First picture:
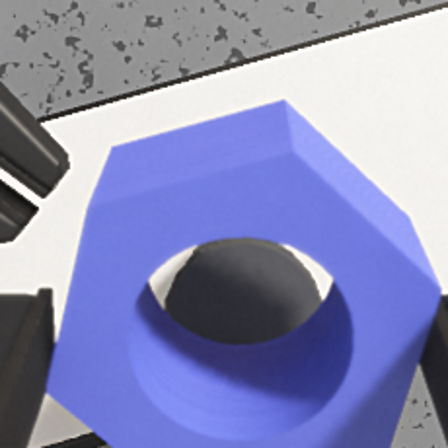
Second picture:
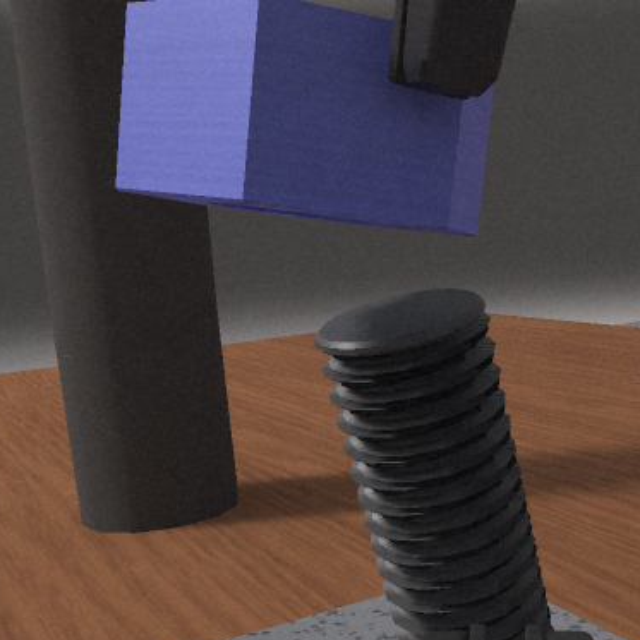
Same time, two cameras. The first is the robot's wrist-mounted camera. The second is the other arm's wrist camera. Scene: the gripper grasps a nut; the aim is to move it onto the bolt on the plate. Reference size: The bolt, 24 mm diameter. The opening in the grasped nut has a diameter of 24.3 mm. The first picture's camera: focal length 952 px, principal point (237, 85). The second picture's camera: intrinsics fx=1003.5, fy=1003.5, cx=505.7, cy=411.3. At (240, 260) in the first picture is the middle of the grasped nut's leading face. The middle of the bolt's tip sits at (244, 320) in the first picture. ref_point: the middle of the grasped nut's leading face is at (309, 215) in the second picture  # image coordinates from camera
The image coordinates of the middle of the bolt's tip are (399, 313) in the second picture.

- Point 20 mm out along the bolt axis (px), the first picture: (247, 339)
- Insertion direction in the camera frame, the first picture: [-0.01, 0.13, 0.99]
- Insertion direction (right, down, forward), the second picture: [0.19, 0.91, 0.36]
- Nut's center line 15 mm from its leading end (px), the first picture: (240, 317)
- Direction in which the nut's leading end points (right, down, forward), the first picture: [0.00, -0.25, 0.97]
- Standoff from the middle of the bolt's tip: 16 mm
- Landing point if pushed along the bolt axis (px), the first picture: (238, 254)
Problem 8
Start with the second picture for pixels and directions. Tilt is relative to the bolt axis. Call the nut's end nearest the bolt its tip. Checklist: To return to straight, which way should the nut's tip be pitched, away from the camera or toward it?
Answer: The tip should be pitched 10° away from the camera.
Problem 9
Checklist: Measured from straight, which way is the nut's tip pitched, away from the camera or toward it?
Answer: The tip is pitched 10° toward the camera.
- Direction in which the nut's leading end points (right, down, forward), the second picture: [-0.12, 0.98, 0.15]
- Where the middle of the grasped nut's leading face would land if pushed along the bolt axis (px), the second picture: (341, 337)
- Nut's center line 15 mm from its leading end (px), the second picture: (320, 89)
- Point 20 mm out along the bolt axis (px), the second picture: (362, 163)
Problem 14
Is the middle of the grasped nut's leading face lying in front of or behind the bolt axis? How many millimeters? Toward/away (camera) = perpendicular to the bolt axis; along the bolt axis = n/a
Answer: 5 mm in front
